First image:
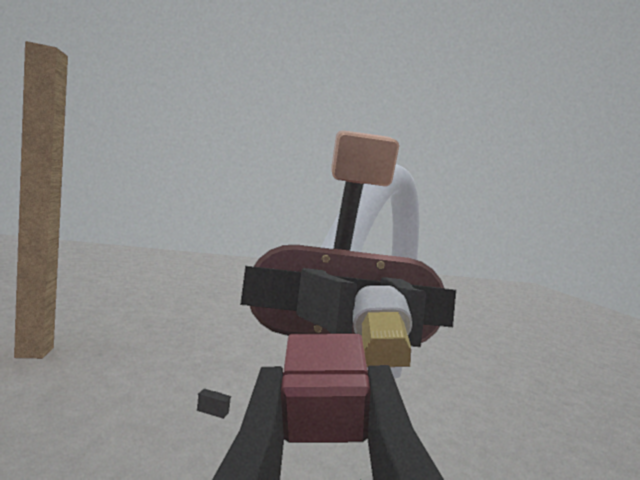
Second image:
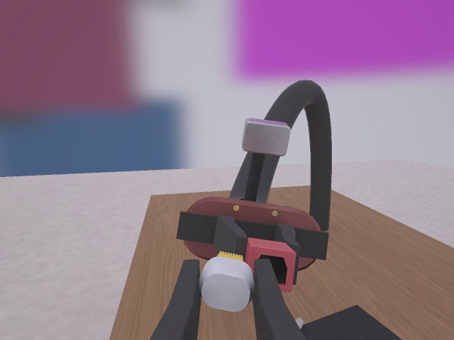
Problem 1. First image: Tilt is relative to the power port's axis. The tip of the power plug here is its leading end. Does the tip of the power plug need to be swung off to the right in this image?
Yes.
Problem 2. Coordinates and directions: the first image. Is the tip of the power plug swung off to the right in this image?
No.
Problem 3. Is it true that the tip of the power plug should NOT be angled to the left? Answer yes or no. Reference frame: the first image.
yes
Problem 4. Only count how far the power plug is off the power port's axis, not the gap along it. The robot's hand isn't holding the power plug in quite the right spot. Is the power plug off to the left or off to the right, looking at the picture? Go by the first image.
It's off to the right.
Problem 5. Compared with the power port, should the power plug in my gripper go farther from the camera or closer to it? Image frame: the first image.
It should go closer to the camera.
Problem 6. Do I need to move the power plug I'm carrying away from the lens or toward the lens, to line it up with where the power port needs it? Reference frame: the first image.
I need to move it toward the lens.
